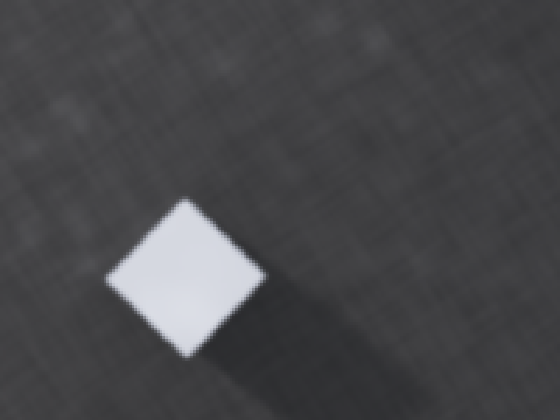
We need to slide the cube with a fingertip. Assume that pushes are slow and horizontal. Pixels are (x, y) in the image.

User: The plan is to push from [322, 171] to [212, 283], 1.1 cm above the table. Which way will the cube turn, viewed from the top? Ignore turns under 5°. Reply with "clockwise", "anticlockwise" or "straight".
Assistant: clockwise
